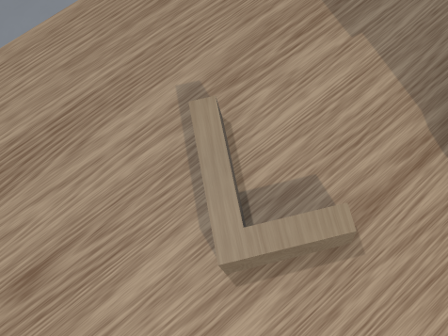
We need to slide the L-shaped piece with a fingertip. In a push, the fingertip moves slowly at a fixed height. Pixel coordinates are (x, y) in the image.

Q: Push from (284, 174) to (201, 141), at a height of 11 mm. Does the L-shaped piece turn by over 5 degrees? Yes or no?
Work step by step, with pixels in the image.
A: In the image, it goes mostly left.
The center of mass is at (247, 200).
The push's line passes above the center of mass.
Pushing left, above the center of mass, turns it counterclockwise.
Answer: Yes
